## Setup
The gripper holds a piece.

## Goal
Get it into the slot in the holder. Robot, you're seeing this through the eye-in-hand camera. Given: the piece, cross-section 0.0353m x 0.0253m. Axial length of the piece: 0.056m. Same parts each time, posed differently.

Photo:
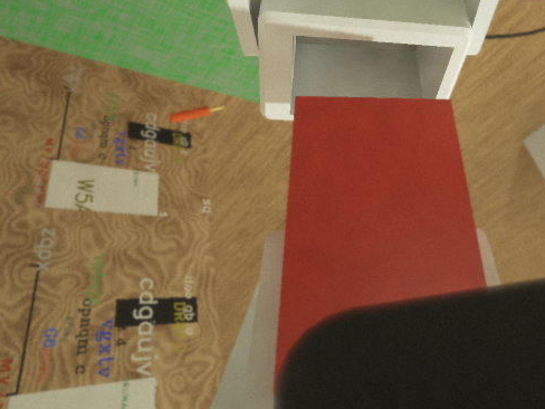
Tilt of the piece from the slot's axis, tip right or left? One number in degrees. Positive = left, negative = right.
0
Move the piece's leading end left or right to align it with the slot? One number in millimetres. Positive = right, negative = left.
+0.1
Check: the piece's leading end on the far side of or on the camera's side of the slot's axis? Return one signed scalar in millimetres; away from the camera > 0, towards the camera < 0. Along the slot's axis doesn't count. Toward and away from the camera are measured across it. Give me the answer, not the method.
-0.8
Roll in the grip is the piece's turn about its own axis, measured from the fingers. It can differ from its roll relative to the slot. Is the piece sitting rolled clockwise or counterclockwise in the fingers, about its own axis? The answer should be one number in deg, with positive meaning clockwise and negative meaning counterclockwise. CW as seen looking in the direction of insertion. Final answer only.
0
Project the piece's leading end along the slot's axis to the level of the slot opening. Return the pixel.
x=366, y=81

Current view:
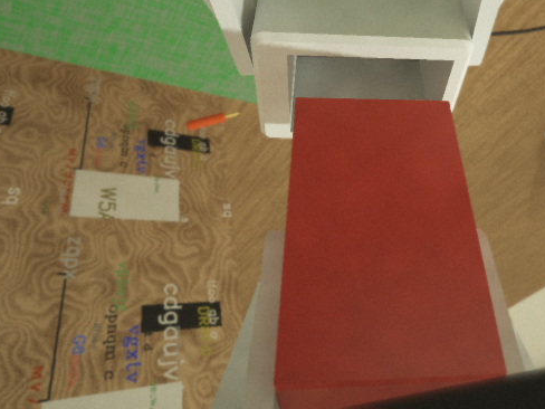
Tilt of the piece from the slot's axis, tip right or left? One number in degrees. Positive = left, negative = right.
0
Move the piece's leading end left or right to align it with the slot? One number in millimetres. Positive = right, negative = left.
0.0
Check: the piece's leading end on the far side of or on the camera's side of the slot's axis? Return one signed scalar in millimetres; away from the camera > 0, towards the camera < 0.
0.0
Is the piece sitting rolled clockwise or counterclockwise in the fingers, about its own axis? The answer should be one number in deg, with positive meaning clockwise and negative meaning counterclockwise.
0
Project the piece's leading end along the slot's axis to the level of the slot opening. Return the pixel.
x=366, y=98

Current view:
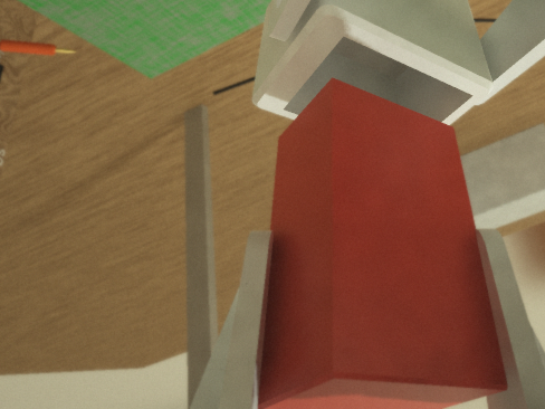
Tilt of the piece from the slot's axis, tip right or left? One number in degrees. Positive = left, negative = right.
0
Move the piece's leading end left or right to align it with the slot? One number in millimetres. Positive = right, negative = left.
+3.5
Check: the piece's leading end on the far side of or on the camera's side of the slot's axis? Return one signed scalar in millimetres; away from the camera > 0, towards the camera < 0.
-1.7
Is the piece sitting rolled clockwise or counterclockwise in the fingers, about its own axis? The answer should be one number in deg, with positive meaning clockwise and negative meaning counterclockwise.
+29
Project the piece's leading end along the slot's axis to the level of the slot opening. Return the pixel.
x=365, y=99
